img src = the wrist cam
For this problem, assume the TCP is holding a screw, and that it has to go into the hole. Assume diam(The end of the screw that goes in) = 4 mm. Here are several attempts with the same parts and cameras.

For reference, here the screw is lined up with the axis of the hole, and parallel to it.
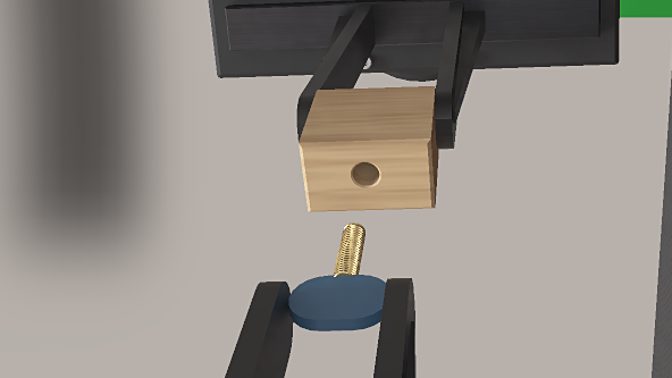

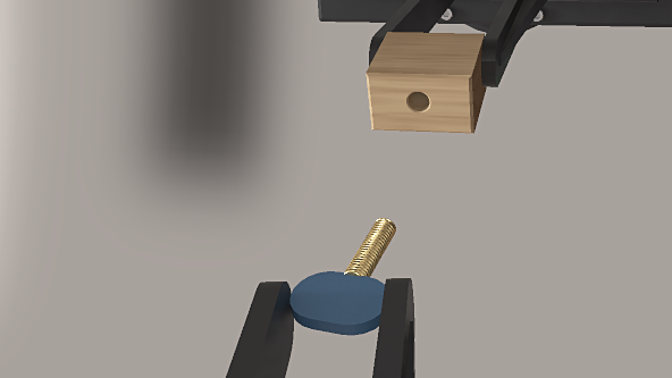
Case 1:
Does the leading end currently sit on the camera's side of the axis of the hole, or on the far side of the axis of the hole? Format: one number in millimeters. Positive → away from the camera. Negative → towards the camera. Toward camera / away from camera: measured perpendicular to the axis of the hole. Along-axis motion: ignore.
-11
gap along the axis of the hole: 62 mm

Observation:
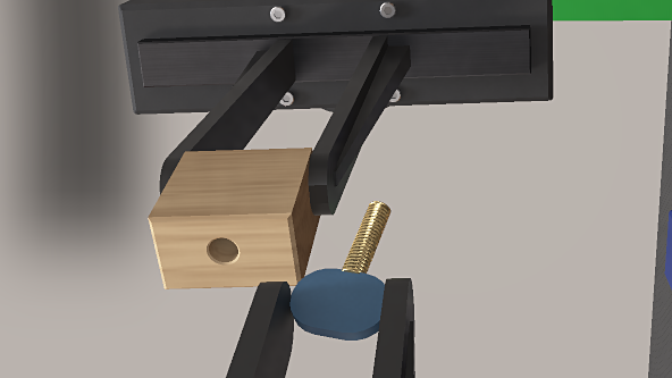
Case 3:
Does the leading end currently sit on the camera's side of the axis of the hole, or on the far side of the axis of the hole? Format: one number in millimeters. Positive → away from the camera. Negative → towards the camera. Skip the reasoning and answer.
-18
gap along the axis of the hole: 2 mm

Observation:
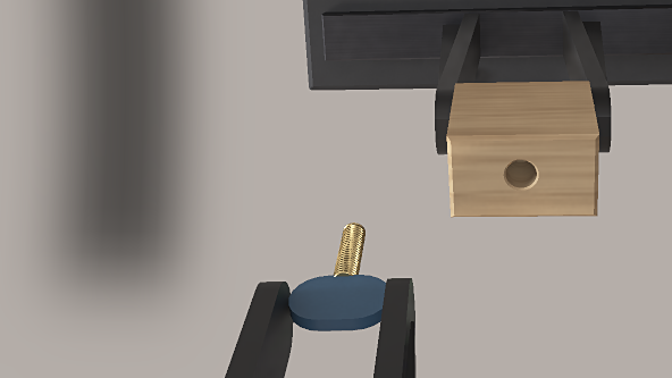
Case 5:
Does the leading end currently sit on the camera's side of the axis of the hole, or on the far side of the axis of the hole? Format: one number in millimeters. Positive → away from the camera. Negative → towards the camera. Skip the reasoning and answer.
15
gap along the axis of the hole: 1 mm

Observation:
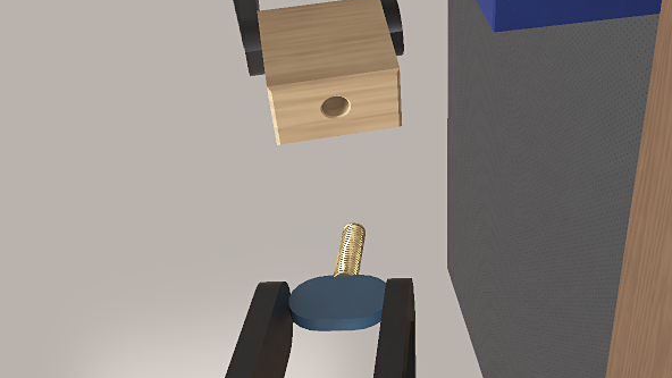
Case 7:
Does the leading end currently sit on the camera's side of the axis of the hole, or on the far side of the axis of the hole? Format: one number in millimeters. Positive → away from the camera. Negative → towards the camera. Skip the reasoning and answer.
3
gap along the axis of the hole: 29 mm
